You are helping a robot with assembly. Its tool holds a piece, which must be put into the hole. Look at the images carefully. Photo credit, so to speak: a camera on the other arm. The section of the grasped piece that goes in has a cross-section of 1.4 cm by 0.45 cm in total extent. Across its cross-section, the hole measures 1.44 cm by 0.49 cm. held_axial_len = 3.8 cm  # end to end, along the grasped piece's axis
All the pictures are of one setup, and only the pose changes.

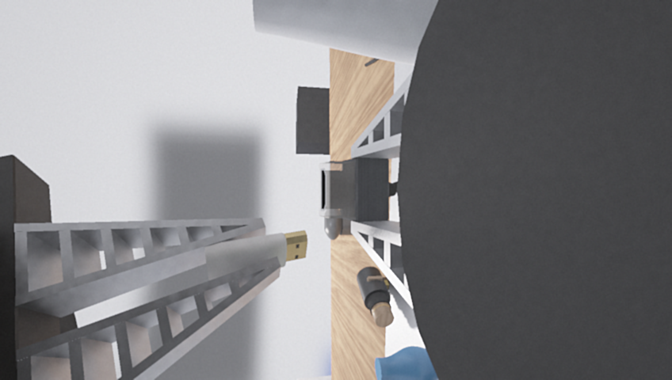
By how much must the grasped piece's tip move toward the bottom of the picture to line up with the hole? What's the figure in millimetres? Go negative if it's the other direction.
-22
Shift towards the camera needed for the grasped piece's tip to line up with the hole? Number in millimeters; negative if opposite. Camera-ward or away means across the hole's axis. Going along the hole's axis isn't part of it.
19
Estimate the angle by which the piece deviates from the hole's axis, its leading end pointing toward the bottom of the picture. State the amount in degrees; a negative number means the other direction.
-6
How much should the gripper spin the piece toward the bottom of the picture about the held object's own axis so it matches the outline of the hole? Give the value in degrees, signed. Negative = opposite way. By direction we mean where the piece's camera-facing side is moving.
-35
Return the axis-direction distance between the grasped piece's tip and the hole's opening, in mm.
2

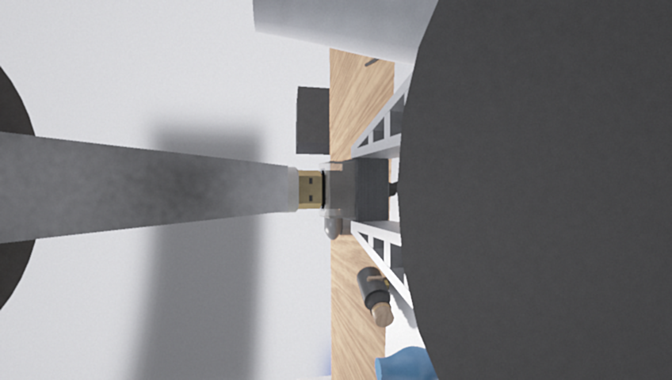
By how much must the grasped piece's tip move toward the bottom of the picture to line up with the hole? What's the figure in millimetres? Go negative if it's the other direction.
0
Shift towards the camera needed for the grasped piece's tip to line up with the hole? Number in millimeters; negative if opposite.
0
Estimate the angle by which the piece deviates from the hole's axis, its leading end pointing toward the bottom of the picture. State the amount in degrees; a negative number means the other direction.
0
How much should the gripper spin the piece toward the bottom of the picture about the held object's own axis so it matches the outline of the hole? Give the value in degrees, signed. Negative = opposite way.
0
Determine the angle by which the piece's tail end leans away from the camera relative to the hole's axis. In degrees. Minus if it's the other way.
0
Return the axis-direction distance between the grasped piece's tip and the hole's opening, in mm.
1

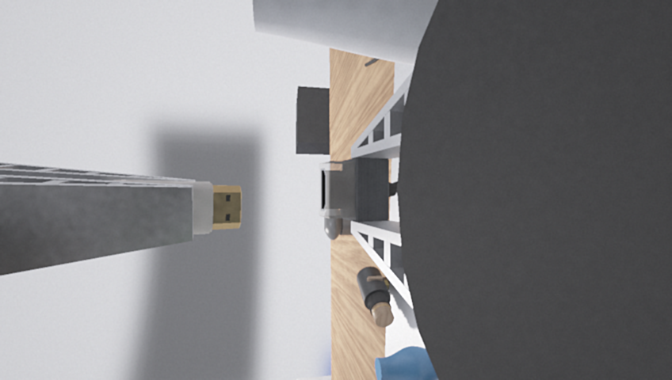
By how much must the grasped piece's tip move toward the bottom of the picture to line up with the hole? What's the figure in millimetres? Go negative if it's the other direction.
-6
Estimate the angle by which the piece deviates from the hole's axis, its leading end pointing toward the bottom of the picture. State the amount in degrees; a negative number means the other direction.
0
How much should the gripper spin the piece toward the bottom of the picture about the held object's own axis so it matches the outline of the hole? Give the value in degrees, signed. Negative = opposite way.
-2
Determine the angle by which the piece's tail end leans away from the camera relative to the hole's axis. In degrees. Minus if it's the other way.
-11
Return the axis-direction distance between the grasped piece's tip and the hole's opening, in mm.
30

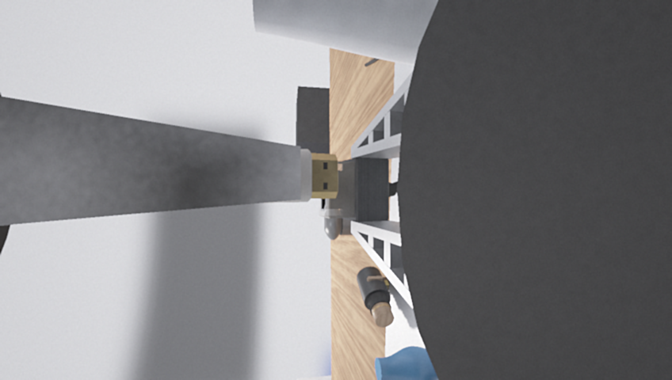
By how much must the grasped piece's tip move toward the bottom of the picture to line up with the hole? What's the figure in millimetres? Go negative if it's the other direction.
5
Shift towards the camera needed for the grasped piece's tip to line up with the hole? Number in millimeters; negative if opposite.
-15
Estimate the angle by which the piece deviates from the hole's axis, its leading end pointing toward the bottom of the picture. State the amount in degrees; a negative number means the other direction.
0
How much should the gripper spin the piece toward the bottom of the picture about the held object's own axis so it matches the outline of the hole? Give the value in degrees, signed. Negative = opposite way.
0
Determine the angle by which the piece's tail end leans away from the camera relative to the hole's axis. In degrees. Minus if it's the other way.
0
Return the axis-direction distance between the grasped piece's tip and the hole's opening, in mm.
2

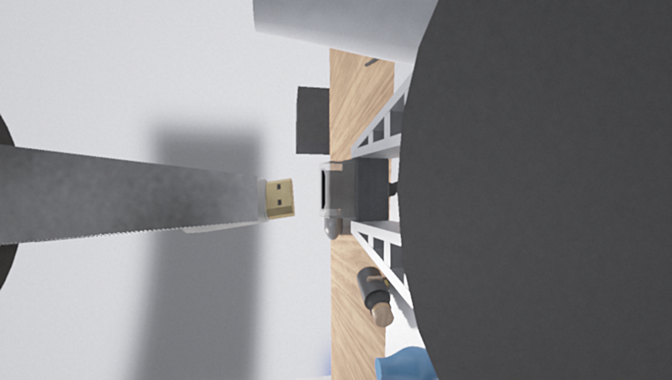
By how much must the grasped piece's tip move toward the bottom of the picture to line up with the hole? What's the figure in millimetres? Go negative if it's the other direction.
-2
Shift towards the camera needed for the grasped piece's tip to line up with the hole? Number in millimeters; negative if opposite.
0
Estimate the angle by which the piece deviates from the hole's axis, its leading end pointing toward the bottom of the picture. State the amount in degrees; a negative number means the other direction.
-9
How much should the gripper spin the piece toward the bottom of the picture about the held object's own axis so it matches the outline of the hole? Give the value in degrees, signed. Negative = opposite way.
30
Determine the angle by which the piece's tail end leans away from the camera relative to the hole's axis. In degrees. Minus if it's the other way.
23
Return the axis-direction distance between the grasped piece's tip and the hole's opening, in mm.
12

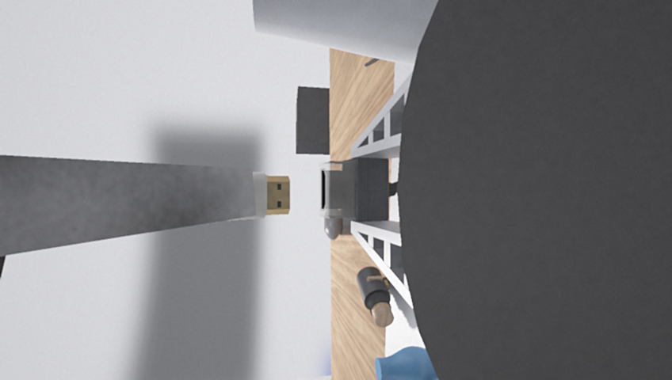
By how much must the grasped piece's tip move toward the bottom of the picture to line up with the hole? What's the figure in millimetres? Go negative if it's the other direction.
-2
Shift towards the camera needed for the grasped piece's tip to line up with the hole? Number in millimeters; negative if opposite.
4
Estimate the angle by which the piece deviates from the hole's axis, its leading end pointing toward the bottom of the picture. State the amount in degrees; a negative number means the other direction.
0
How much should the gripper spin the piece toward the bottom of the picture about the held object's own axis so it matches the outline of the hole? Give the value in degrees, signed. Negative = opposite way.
-1
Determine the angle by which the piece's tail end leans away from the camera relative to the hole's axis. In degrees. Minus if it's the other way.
-6
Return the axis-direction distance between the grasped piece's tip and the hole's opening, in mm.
12

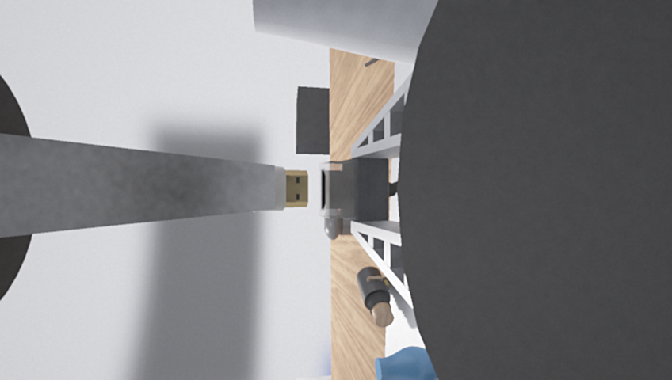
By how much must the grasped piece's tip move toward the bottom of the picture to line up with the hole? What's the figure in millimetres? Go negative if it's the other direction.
0
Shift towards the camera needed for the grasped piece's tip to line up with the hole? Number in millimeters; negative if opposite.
6
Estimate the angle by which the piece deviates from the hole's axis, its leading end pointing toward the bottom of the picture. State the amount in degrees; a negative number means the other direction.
0
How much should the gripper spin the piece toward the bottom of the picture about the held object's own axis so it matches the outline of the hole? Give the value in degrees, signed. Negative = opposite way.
0
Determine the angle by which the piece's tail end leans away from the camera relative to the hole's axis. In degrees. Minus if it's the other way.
-1
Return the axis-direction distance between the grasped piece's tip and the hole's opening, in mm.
5

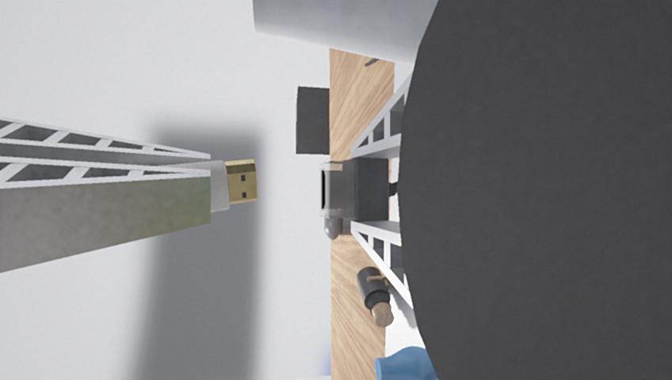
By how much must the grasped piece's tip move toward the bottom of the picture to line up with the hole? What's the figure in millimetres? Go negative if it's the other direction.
3
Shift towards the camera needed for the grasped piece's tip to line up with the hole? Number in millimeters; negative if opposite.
-4
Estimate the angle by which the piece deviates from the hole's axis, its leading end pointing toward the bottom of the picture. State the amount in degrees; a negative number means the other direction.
-8
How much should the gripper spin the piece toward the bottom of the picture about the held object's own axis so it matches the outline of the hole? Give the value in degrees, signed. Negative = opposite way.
-30
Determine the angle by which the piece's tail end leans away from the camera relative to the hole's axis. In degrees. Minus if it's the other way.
-1
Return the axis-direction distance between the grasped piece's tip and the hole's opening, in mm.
25
